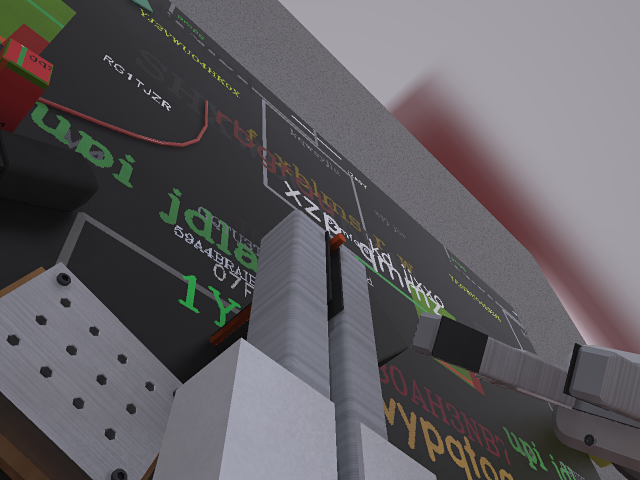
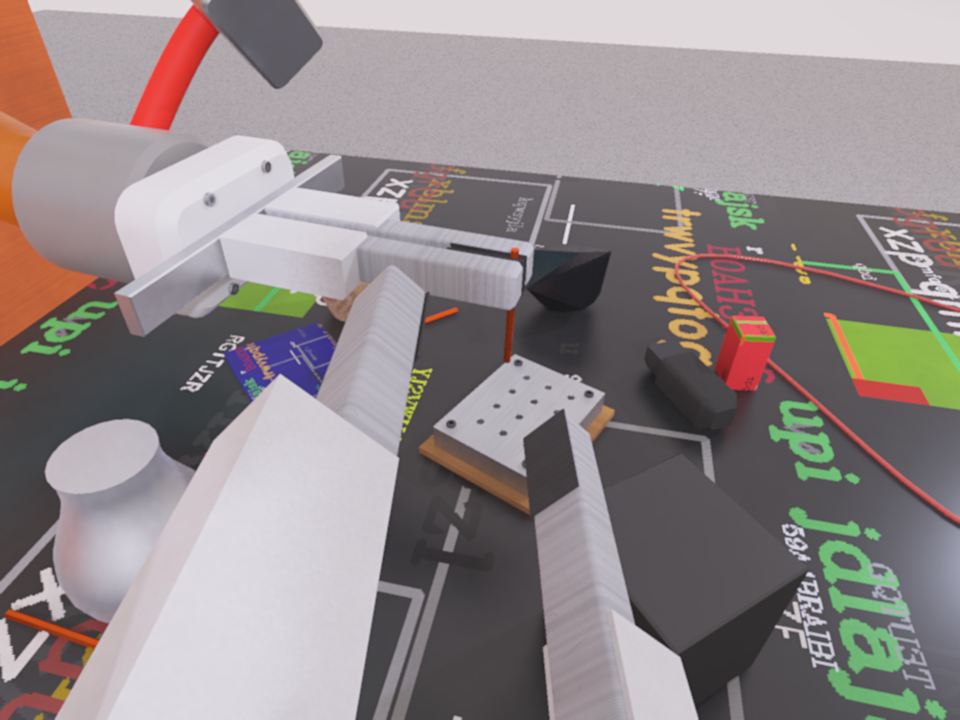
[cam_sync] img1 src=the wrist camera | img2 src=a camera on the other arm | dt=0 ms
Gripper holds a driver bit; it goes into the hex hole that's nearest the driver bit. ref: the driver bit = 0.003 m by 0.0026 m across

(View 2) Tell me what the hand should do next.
Turn the driver bit 17° clockwise, as seen from its tail end. Then slide it straight in.
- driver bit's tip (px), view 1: (213, 341)
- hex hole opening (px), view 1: (131, 408)
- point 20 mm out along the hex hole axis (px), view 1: (172, 375)
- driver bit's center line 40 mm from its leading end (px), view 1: (317, 257)
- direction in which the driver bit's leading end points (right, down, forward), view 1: [-0.72, 0.59, 0.36]
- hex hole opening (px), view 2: (503, 432)
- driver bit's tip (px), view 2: (507, 361)
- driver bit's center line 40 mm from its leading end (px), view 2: (513, 271)
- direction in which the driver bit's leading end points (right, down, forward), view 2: [-0.03, 0.78, 0.63]
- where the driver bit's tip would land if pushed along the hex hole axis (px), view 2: (502, 433)
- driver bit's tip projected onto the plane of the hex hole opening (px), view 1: (131, 408)

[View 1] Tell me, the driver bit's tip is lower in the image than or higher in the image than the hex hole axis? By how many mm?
lower, 0.1 mm
